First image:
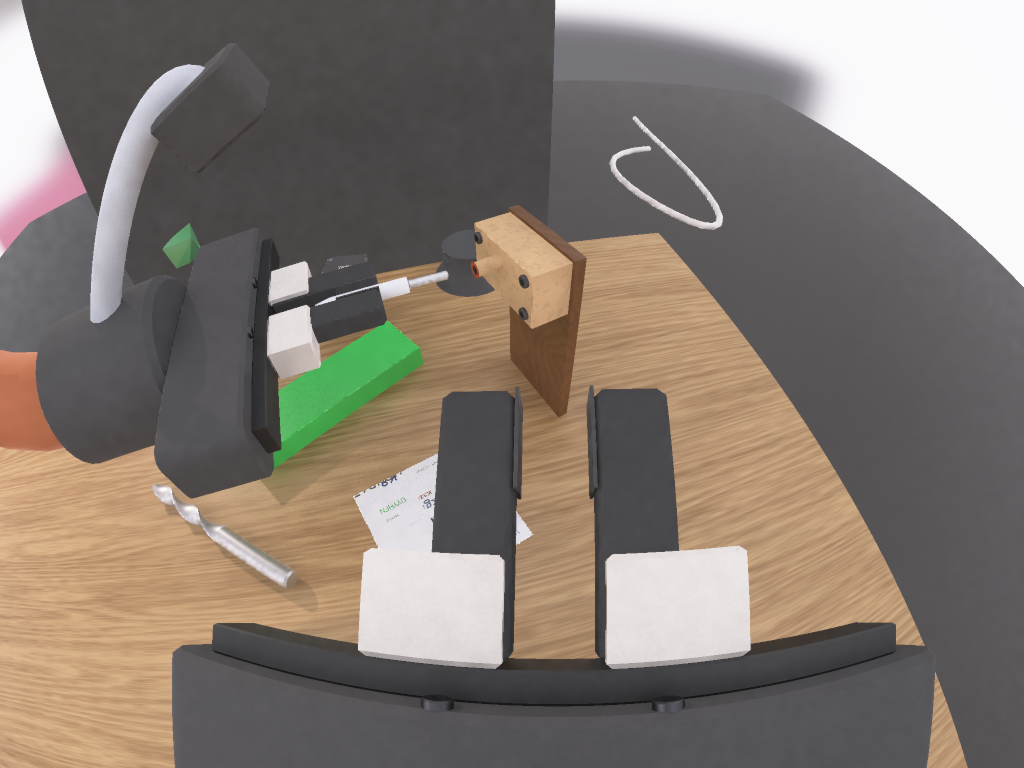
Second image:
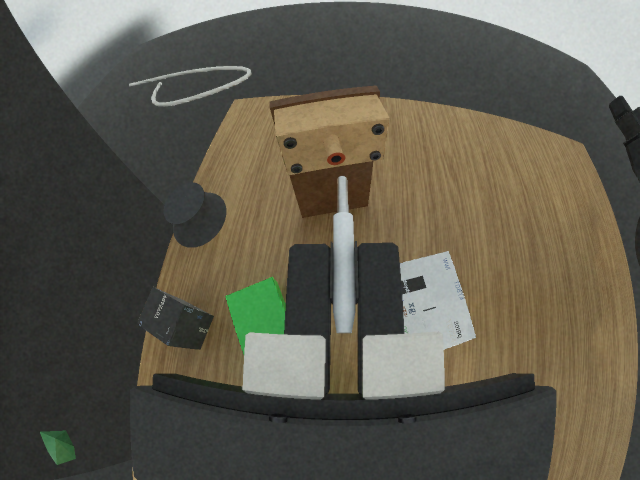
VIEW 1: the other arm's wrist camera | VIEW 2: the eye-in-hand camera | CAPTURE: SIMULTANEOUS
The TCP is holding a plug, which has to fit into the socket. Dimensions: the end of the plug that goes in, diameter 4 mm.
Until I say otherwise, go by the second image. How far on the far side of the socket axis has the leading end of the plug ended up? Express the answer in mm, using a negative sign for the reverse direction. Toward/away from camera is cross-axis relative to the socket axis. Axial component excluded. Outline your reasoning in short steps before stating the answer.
The second image: tip at [342, 178], socket at [336, 159]
The first image: tip at [447, 274], socket at [475, 270]
Let g be the gap along the axis, d the offset away from the second image's camera, and s the offset to the right in the second image
s ≈ 0.3 mm
In the second image it looks 8.0 mm out along the axis: 0.75 g + 0.67 d = 8.0
In the first image it looks -2.2 mm across the axis (down is positive): 0.86 d + 0.51 s = -2.2
Solving: g = 13.1 mm, d = -2.7 mm
=> -2.7
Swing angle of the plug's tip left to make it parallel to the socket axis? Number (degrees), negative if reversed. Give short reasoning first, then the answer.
Tip at [342, 178]
50 mm back along its center line: [344, 305]
If it were straight, that would be at [372, 302]
The difference has a component of 27.7 px left
At about 3.13 px/mm, that's 27.7 / 3.13 = 8.8 mm
Its tail end leans asin(8.8 / 50) = 10° that way, so its tip points right
=> 10
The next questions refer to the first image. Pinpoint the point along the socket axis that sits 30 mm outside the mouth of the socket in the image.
[413, 293]
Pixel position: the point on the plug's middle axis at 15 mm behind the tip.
[414, 283]
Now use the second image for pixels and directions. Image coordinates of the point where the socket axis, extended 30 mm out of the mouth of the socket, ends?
[351, 217]
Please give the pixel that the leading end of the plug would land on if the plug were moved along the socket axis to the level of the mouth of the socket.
[335, 154]
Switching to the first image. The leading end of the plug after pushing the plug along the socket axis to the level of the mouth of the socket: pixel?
[474, 265]
